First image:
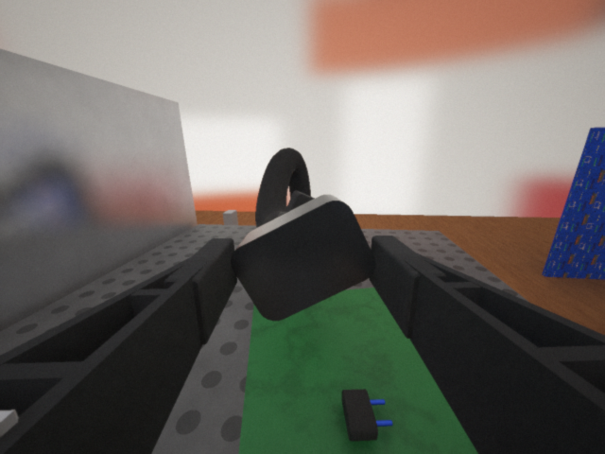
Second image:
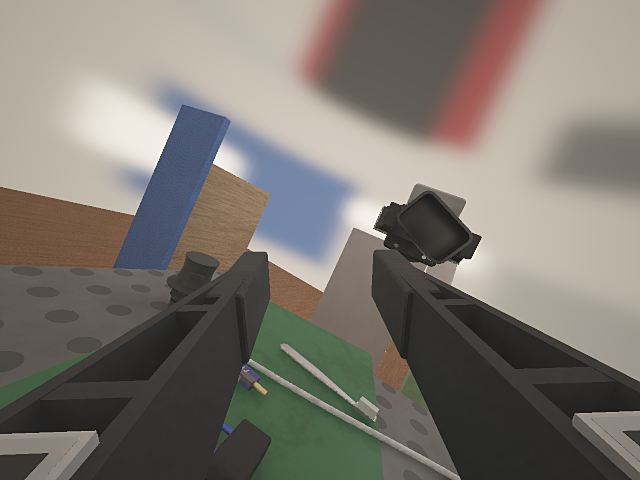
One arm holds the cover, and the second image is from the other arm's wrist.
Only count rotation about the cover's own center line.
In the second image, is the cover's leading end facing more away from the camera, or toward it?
toward
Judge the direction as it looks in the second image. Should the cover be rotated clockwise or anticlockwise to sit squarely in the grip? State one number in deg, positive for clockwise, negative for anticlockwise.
-27
